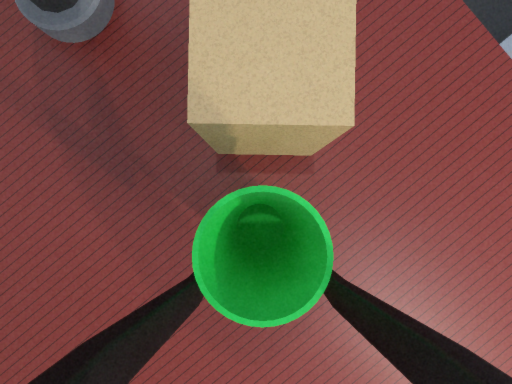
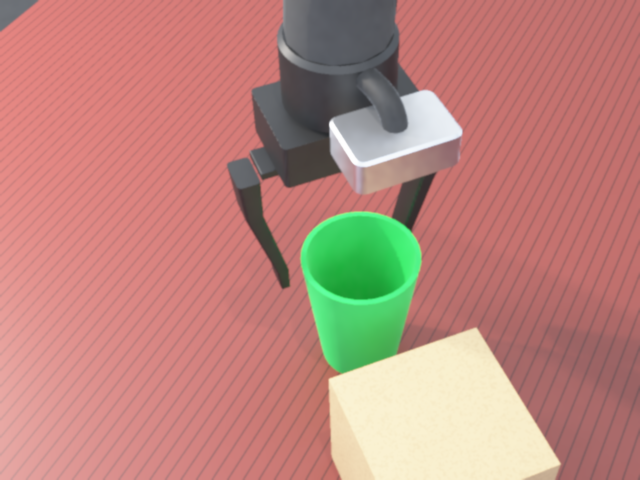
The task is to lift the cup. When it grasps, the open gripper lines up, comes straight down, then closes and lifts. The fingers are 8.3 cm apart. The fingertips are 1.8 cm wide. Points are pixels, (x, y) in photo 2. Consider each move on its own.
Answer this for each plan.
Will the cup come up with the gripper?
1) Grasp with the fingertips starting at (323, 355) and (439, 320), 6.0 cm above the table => No.
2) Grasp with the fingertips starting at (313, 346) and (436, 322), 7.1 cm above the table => No.
